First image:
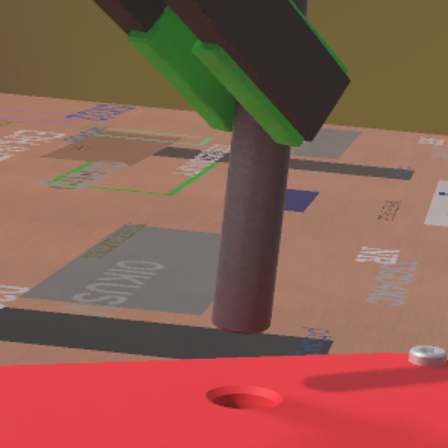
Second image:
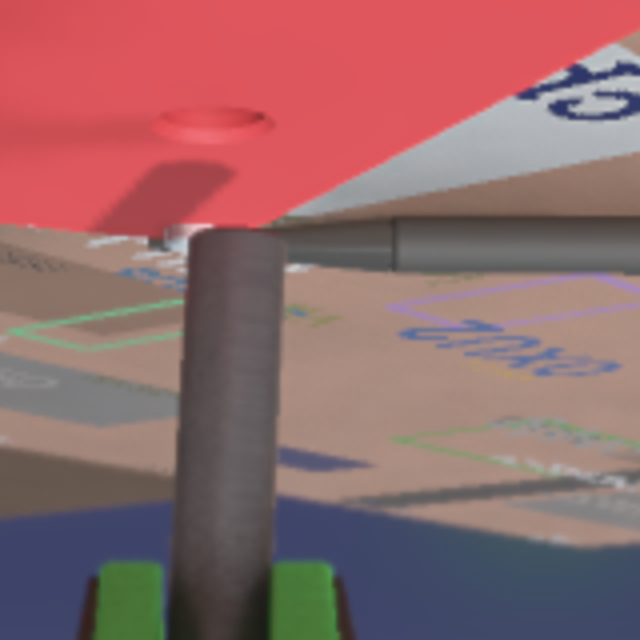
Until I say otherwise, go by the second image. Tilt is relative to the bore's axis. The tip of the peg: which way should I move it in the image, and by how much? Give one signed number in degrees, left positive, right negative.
3°
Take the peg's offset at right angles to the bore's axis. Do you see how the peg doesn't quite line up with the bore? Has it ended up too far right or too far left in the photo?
It's ended up too far right.
